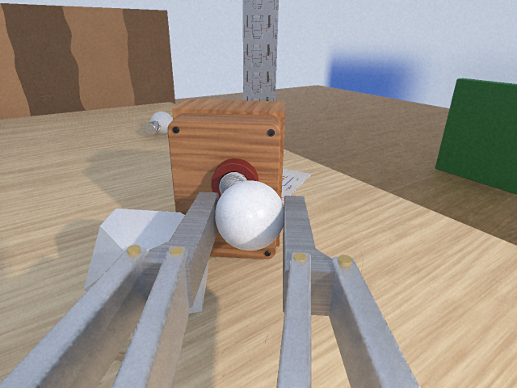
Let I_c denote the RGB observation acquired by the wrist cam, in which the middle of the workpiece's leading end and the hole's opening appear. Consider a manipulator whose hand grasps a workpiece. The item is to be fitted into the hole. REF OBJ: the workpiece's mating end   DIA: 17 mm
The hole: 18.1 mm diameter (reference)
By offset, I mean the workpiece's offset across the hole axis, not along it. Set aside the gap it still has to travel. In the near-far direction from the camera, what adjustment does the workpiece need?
Move it farther from the camera.
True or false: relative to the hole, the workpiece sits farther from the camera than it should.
False
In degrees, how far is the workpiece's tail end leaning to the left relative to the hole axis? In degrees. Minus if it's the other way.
-19
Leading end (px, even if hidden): (233, 185)
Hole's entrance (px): (234, 185)
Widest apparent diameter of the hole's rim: 31 px
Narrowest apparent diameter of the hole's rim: 27 px
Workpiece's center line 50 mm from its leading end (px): (257, 228)
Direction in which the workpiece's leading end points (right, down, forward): [-0.28, -0.41, 0.87]
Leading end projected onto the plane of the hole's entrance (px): (234, 181)
